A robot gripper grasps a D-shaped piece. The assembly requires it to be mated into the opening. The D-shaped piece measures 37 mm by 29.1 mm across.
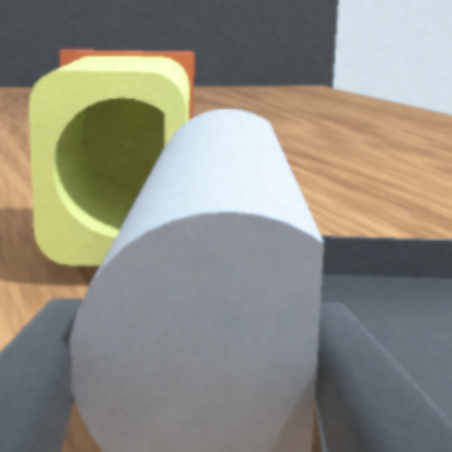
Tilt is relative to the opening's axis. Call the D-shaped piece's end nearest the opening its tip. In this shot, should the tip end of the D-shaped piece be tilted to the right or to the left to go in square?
It should be tilted to the left.
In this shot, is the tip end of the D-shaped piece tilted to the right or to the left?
It's tilted to the right.
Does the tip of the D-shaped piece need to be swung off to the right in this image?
No.
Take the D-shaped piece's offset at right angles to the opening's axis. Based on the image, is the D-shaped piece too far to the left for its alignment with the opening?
No
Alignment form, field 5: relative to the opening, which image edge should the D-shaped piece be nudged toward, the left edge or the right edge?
Left edge
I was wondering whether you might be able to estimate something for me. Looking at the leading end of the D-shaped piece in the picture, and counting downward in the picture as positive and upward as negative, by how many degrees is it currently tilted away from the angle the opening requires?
+1.6°
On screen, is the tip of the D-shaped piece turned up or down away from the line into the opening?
down
